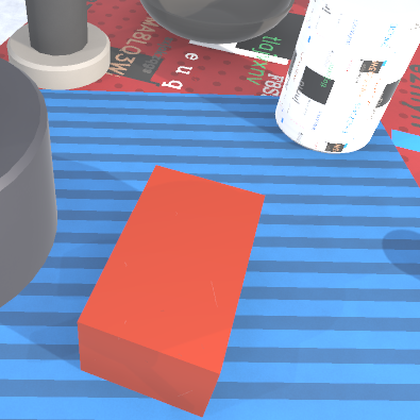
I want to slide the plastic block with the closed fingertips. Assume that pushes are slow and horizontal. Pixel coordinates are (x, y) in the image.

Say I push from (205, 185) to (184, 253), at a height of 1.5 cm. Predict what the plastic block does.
It slides along with almost no turn.
